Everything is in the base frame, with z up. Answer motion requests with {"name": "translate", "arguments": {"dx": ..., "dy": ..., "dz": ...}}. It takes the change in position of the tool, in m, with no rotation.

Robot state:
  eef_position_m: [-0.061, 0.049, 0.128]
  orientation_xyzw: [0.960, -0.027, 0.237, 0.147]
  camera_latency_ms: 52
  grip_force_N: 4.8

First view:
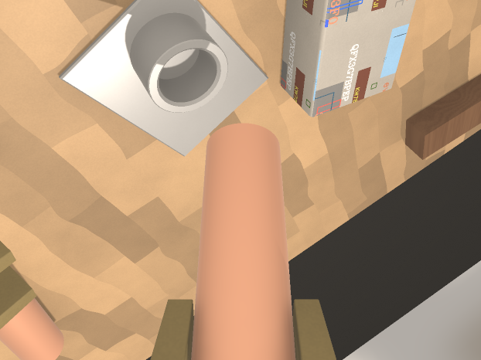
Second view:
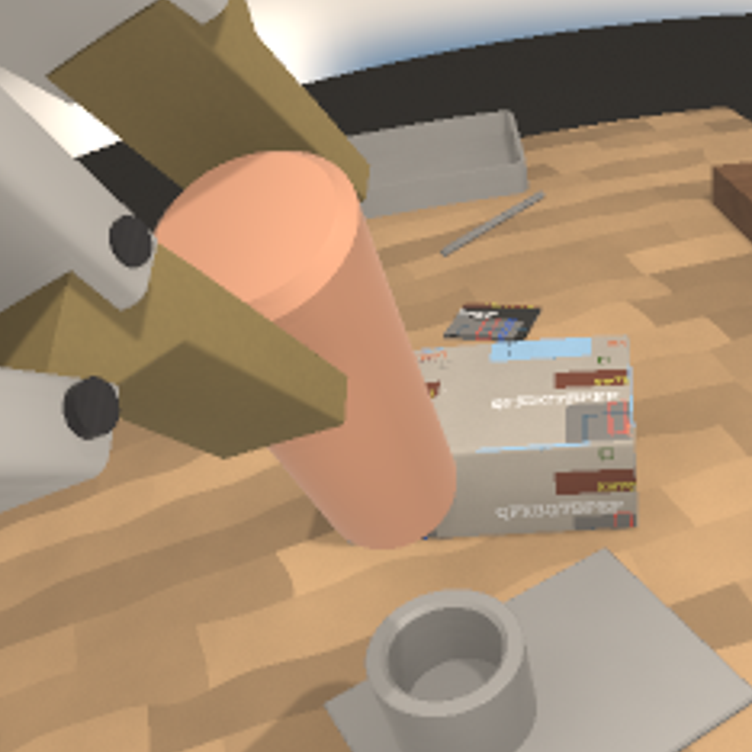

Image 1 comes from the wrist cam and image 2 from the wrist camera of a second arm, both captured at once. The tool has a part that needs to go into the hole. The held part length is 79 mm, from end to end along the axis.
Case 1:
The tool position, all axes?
[-0.061, 0.049, 0.128]
